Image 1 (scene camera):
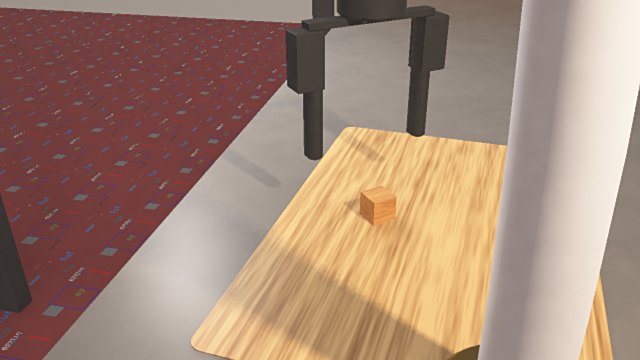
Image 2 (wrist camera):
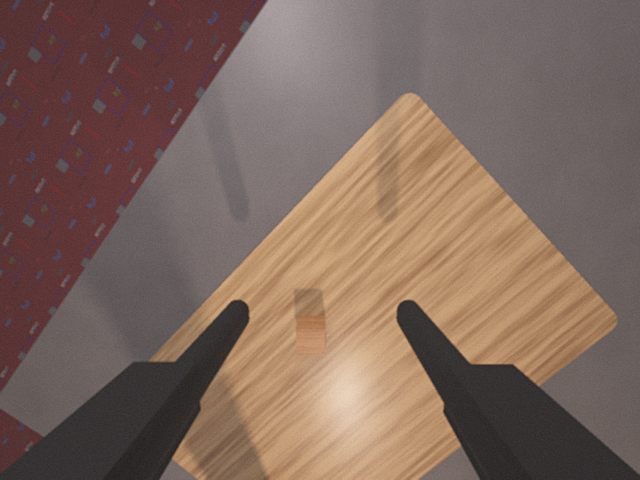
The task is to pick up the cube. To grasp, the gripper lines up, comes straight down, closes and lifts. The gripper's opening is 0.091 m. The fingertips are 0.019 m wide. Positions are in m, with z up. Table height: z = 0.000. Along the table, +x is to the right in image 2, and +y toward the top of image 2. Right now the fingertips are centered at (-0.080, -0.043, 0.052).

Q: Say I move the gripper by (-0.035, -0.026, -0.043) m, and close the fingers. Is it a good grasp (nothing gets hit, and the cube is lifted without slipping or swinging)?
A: No.
